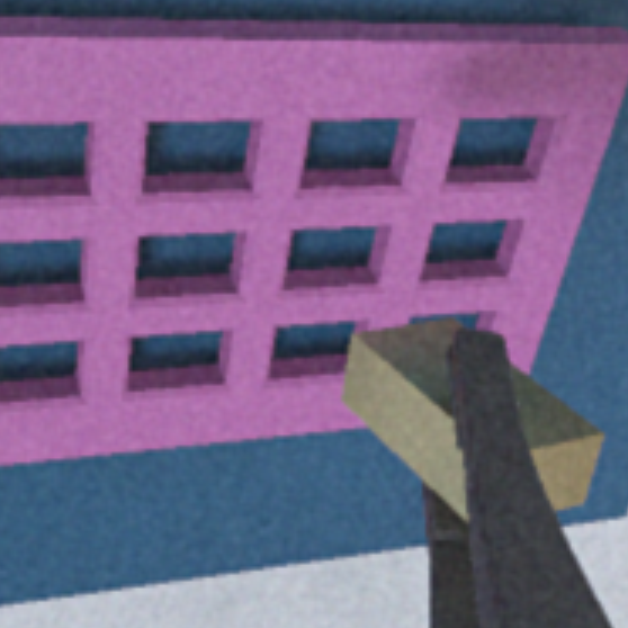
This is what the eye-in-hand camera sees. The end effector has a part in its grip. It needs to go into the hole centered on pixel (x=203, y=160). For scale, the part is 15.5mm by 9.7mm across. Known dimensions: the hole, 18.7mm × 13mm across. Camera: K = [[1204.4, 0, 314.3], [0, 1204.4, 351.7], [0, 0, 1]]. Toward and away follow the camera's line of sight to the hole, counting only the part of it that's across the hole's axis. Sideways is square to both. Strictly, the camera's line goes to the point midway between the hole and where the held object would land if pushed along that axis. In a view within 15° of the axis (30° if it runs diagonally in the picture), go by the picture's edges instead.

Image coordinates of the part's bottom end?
(396, 357)
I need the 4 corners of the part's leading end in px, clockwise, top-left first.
(351, 332), (451, 316), (437, 381), (339, 399)
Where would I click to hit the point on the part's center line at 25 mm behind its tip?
(518, 461)
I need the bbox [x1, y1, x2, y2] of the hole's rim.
[142, 123, 265, 197]
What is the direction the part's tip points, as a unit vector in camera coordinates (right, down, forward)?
[-0.51, -0.47, 0.72]
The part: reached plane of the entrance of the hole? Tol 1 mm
no
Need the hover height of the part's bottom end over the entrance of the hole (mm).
54.5 mm
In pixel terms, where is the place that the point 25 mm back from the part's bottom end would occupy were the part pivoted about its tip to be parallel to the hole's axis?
(474, 495)
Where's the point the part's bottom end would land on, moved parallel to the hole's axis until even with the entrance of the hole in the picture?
(276, 145)
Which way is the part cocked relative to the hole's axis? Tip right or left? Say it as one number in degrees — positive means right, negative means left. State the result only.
-14
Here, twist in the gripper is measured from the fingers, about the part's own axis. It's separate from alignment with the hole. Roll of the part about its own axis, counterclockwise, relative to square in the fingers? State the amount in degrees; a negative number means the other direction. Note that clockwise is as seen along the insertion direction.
-6
